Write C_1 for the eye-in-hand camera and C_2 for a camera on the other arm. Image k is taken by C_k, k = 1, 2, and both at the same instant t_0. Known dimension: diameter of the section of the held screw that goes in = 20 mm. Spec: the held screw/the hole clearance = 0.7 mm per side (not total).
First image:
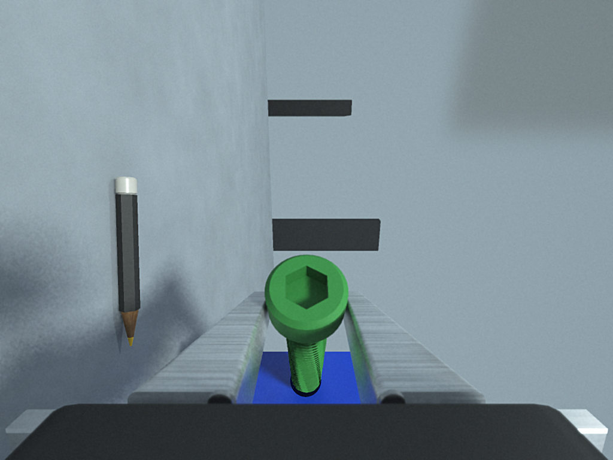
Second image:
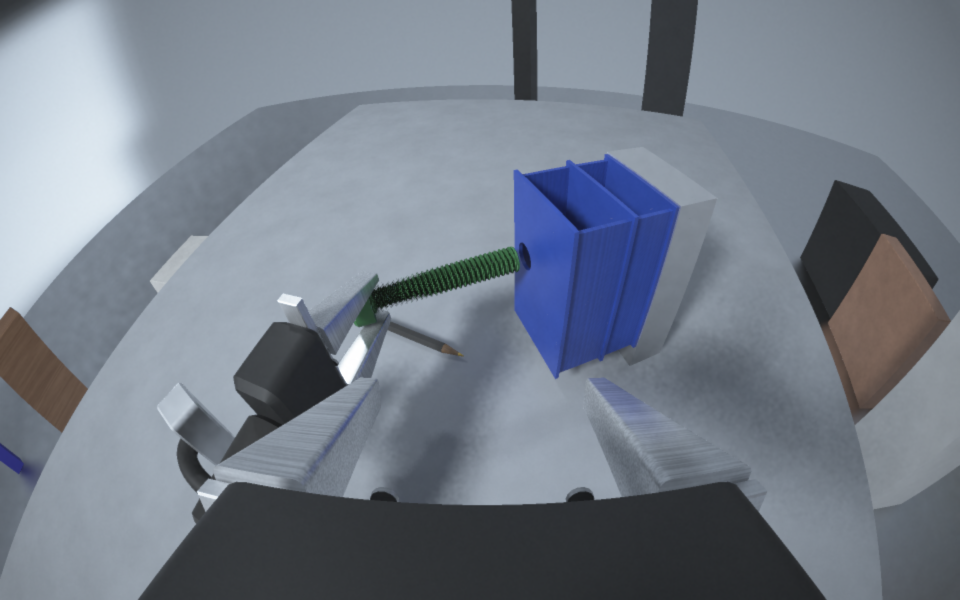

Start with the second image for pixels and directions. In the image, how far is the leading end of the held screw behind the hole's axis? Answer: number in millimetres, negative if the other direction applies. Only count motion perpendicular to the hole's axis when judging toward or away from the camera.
-1
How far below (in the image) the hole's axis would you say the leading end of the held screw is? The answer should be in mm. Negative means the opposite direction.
0
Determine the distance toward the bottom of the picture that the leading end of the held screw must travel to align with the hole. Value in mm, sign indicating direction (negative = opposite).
0
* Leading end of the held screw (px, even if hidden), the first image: (306, 376)
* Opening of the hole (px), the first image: (305, 379)
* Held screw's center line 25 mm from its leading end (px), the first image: (306, 365)
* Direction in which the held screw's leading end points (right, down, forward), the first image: [0.00, 0.63, 0.78]
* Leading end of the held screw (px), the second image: (515, 258)
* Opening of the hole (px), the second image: (524, 256)
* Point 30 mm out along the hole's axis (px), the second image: (486, 267)
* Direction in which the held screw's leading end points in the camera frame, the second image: [0.94, -0.28, 0.21]
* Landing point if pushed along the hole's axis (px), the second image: (524, 256)
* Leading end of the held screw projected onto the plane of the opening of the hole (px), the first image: (306, 379)
